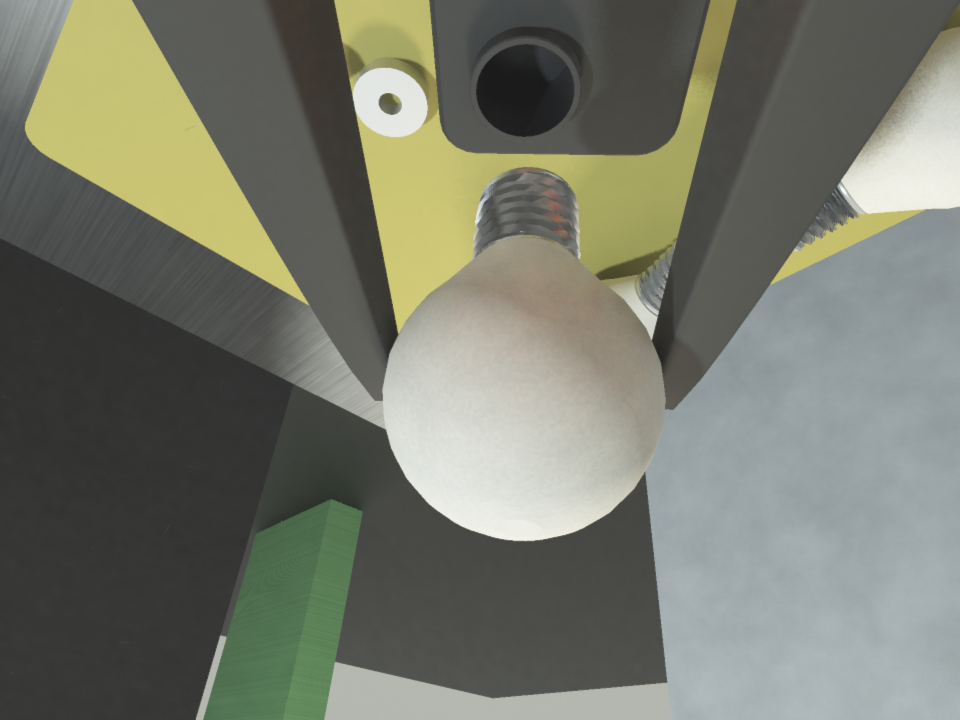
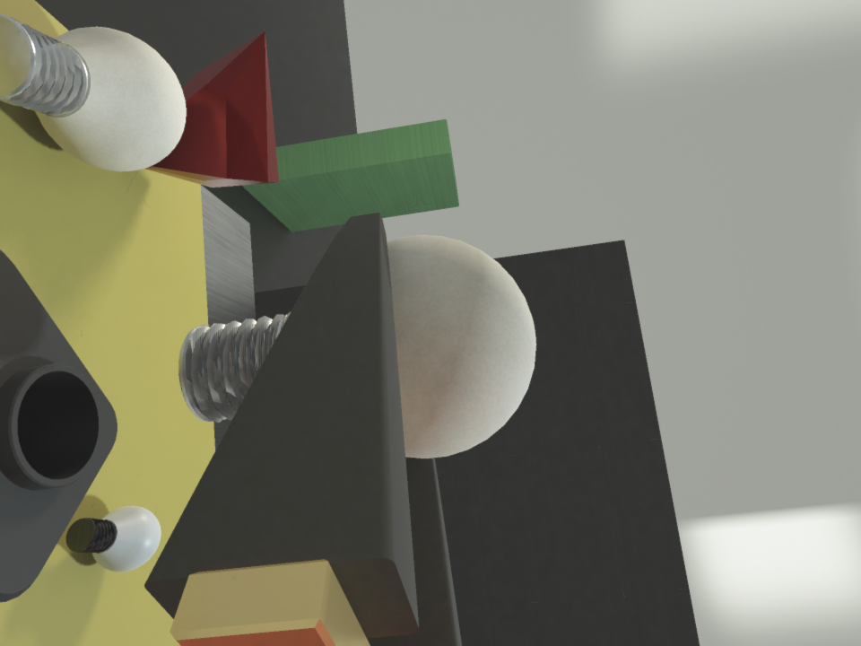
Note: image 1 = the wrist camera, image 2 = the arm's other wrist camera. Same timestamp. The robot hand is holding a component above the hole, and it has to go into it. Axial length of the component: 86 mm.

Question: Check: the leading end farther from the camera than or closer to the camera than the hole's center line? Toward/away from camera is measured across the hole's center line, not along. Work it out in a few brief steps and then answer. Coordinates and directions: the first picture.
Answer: The first picture: leading end at (527, 206), hole at (525, 93)
The second picture: leading end at (203, 374), hole at (61, 424)
Let g be the gap along the axis, d the offset away from the first picture's camera, and s the offset to the right in the first picture
s ≈ 1.6 mm
In the first picture it looks 26.6 mm out along the axis: 0.5 g + 0.86 d - 0.01 s = 26.6
In the second picture it looks 31.2 mm out along the axis: 0.78 g + 0.47 d - 0.42 s = 31.2
Solving: g = 34.2 mm, d = 11.1 mm
Final answer: farther
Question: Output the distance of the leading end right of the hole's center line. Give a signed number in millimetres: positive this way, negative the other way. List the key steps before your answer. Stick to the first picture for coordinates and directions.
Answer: Leading end at (527, 206), hole at (525, 93)
Gap along the axis ≈ 34.5 mm
Pushed straight in, it lands at (529, 128)
Its miss has a component of 5.5 px right
Scale that way ≈ 3.55 px/mm
Offset = 5.5 / 3.55 = 1.5 mm
Final answer: 1.5
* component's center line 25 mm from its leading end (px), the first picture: (525, 276)
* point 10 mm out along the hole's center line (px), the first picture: (524, 113)
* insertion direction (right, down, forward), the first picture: [0.06, -0.80, 0.59]
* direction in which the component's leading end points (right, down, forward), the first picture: [0.06, -0.80, 0.60]
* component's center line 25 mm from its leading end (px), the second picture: (295, 362)
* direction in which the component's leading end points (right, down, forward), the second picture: [-0.99, 0.13, 0.09]
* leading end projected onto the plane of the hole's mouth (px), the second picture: (79, 390)
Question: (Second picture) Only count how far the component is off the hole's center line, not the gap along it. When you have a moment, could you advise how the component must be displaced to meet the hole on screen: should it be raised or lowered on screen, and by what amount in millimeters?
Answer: Lowered, 8.1 mm
